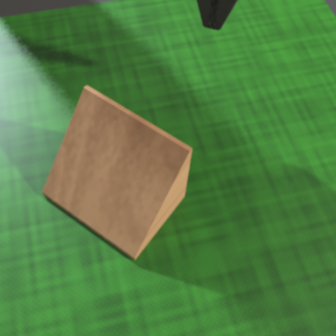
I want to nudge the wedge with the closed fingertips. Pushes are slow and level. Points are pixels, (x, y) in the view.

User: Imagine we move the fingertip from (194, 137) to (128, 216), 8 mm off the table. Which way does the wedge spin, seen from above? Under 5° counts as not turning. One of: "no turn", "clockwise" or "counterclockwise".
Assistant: clockwise
